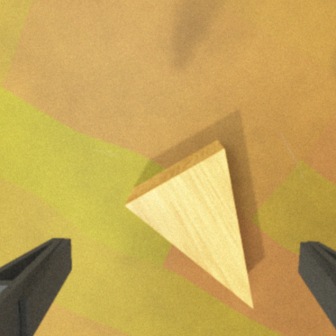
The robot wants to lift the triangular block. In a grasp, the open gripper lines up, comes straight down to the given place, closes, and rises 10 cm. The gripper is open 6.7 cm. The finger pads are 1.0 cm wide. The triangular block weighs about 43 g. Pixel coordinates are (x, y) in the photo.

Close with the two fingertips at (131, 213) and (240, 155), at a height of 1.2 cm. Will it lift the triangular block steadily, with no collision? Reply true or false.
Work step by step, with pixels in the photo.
Way in: clear.
The fingers overlap it by 1.9 cm from their tips.
Width at the pads: 5.1 cm
Once gripped, the pads press on it about 20° from head-on.
Weight: about 43 g
Center of mass: (199, 212), 1.7 cm horizontally from the middle of where it's gripped
The pads can hold that.
Answer: true
